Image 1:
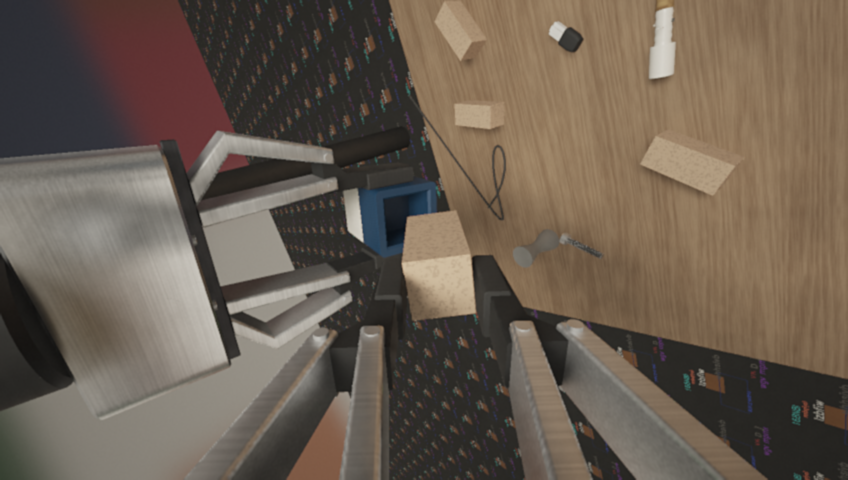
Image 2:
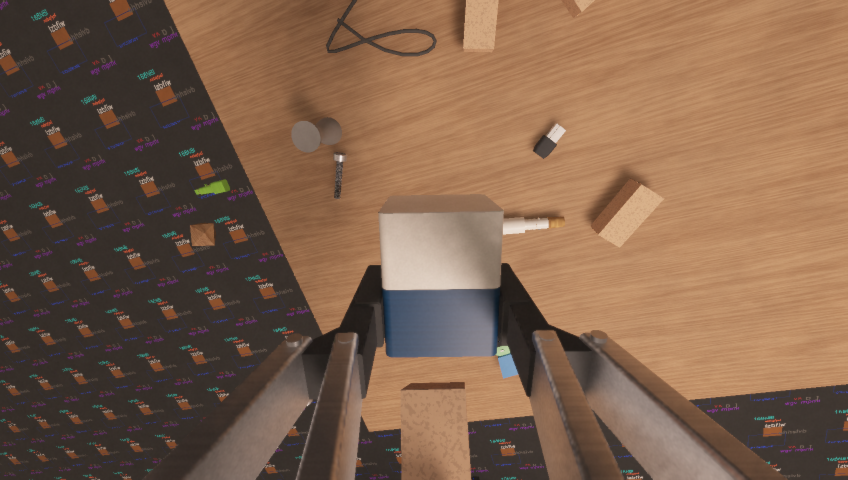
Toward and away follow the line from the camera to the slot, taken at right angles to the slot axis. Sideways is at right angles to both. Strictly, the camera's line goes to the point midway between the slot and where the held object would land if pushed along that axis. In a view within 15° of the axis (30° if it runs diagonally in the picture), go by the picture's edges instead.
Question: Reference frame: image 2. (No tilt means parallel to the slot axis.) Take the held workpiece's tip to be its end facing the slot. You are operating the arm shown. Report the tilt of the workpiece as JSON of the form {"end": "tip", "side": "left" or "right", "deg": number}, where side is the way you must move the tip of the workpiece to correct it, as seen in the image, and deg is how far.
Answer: {"end": "tip", "side": "right", "deg": 2.3}
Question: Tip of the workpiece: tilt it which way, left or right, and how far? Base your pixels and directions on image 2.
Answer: 2.3° to the right
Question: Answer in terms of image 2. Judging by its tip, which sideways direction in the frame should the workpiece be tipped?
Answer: Right
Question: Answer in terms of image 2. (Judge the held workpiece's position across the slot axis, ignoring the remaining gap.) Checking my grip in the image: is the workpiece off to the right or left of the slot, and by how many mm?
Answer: Left, 2.1 mm
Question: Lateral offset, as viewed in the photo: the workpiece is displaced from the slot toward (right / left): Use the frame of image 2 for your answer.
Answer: Left
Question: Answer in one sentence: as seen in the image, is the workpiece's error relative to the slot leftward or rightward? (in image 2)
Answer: Its error is leftward.
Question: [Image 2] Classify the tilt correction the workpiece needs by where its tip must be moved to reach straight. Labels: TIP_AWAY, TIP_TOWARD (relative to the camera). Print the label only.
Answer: TIP_TOWARD
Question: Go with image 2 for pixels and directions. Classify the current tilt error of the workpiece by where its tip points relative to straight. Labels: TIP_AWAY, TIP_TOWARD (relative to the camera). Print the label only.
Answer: TIP_AWAY
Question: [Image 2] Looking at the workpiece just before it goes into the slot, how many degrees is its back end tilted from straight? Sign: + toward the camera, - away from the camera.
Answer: +32.4°
